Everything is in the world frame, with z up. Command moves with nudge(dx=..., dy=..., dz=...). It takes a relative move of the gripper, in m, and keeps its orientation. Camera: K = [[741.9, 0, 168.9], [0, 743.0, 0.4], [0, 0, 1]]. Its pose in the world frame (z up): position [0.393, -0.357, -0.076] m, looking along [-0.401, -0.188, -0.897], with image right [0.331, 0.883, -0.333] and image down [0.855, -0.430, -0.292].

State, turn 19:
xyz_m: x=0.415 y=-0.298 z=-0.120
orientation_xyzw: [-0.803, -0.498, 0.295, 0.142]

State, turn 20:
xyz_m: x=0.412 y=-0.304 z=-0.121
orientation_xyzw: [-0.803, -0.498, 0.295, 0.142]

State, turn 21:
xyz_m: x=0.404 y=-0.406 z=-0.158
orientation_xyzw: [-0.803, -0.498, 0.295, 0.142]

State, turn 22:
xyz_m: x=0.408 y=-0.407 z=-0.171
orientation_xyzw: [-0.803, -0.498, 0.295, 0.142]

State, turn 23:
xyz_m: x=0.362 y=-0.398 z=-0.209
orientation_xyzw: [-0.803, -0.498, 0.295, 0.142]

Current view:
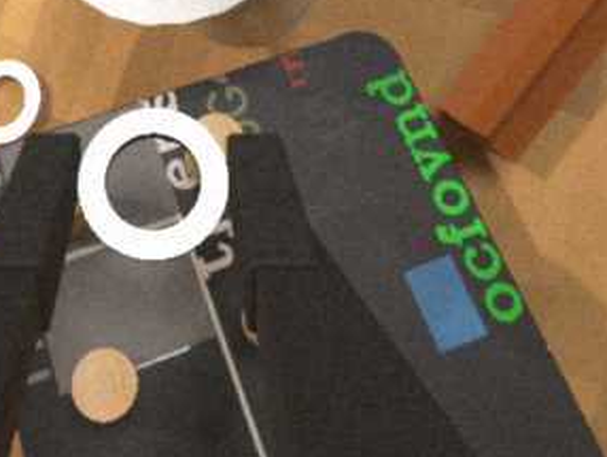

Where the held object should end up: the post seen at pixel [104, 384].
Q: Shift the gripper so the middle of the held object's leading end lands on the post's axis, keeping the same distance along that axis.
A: nudge(dx=0.029, dy=-0.018, dz=0.007)
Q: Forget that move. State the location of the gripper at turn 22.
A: x=0.408 y=-0.407 z=-0.171
